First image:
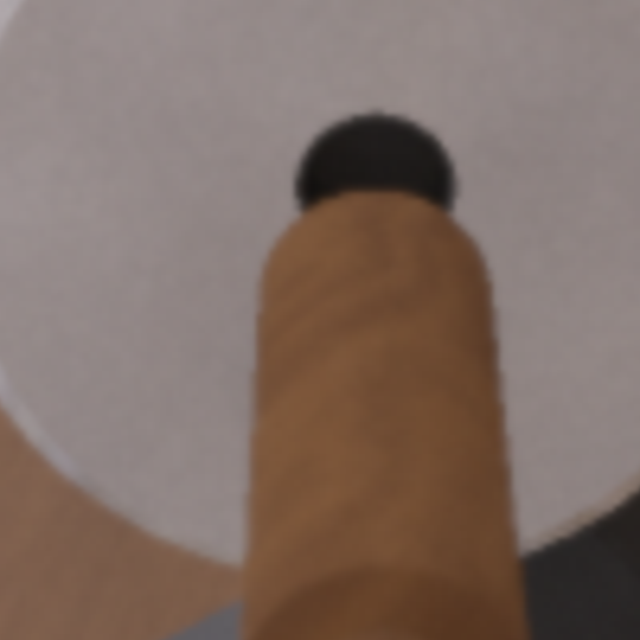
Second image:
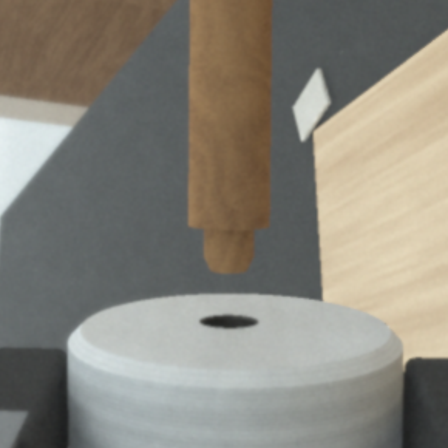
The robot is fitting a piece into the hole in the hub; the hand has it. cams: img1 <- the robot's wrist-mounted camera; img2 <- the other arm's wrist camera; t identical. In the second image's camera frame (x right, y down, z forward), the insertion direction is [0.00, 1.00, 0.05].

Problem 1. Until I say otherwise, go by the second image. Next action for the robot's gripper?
It's lined up and straight, so push it straight in.
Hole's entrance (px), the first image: (375, 188)
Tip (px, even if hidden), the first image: (374, 244)
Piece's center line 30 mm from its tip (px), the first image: (382, 588)
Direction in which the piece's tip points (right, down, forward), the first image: [0.02, -0.34, 0.94]
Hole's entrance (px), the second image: (229, 321)
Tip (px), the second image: (228, 270)
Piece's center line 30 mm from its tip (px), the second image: (230, 26)
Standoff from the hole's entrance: 6 mm
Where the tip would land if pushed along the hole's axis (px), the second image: (228, 321)
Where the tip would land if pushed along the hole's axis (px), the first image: (374, 187)
